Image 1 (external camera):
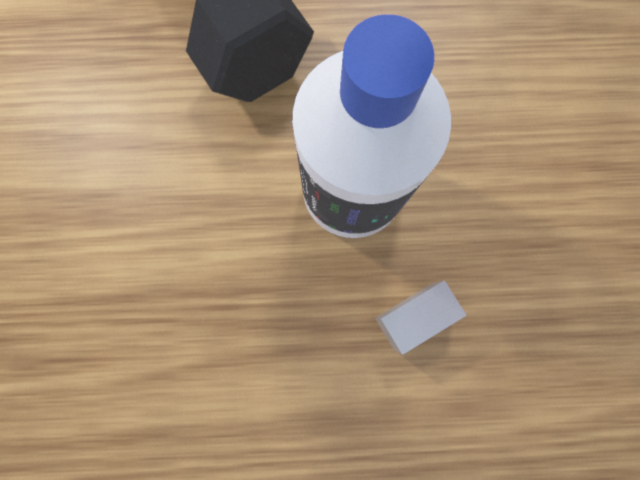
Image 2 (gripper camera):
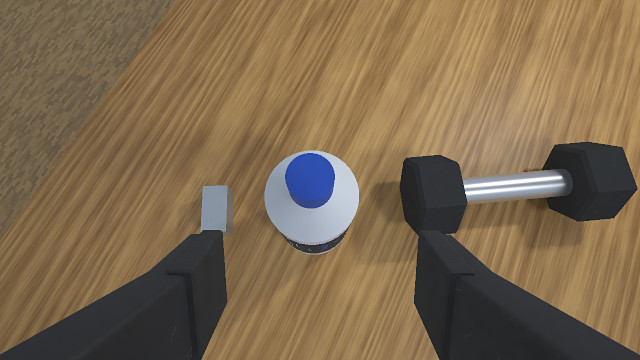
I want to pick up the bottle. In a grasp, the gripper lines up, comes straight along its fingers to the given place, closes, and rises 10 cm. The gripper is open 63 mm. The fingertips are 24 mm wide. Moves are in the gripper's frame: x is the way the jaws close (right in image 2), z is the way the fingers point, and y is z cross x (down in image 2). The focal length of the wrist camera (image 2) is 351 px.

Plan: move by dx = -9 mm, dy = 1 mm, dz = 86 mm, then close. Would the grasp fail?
No

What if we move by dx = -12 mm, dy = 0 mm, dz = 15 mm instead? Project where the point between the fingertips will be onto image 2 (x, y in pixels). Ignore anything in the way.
(288, 248)

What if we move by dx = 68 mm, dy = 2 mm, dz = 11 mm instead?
(507, 258)

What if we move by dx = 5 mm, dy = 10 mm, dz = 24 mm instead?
(331, 263)

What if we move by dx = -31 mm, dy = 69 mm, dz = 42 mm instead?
(257, 353)

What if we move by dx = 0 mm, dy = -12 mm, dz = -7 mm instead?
(320, 242)

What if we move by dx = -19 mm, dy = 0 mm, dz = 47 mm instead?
(280, 219)

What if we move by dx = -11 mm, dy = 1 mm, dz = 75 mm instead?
(301, 204)

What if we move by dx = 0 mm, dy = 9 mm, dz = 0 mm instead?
(320, 292)
